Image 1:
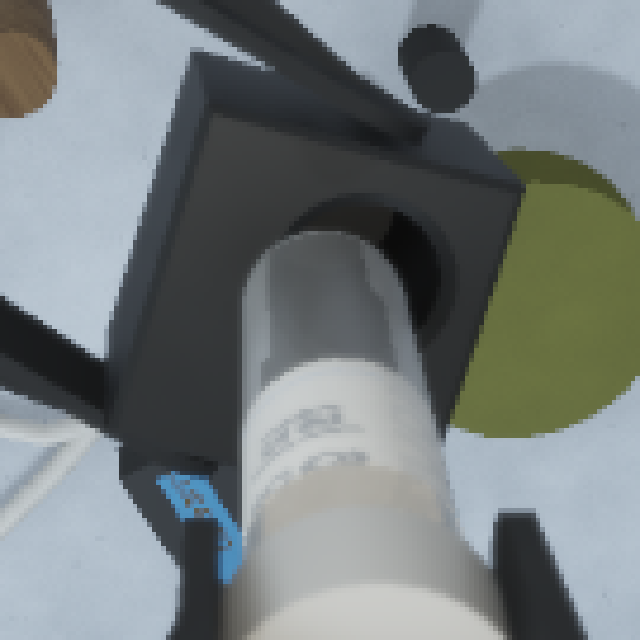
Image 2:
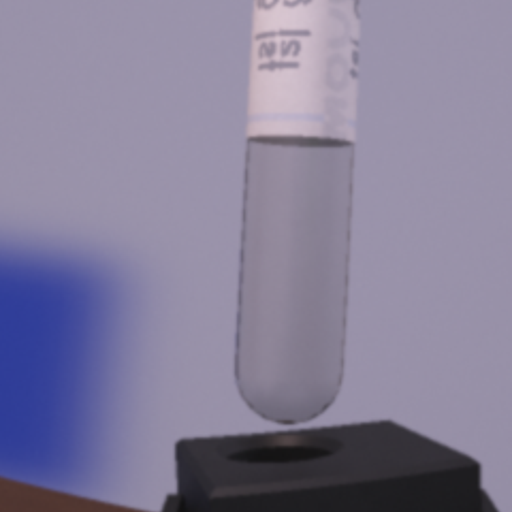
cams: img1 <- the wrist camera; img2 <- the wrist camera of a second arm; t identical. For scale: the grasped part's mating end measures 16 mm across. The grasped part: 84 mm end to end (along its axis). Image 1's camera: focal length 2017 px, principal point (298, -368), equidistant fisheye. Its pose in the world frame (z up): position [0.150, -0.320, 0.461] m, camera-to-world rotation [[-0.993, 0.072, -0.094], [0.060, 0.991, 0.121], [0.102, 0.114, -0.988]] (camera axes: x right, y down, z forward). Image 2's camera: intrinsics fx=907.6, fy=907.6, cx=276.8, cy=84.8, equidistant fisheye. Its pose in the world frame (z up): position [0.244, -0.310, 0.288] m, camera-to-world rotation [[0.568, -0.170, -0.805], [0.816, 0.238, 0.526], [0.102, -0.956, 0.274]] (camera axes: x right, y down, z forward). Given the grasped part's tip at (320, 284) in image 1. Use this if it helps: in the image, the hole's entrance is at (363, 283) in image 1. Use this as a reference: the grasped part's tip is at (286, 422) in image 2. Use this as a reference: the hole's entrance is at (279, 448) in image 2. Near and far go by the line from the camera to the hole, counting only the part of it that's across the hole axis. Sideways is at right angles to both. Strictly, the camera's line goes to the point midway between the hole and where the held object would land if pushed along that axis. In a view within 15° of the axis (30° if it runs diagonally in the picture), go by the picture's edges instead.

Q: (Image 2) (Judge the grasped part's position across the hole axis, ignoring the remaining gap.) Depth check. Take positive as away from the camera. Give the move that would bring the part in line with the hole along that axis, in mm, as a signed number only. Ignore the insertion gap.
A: +5

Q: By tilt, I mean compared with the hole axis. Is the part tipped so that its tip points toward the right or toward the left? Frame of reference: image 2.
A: Its tip points toward the left.

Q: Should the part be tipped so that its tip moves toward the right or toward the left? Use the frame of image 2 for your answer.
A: Its tip should move toward the right.

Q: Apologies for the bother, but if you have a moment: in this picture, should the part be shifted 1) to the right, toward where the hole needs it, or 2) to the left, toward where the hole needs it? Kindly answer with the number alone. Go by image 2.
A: 2

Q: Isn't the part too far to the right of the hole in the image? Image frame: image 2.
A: Yes
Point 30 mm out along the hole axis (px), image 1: (404, 367)
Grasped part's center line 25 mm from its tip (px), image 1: (330, 374)
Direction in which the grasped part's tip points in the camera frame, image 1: [-0.03, -0.01, 1.00]
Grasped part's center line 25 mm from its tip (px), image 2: (295, 254)
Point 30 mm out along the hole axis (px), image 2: (270, 255)
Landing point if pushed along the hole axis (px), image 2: (287, 455)
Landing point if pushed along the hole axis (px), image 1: (315, 271)
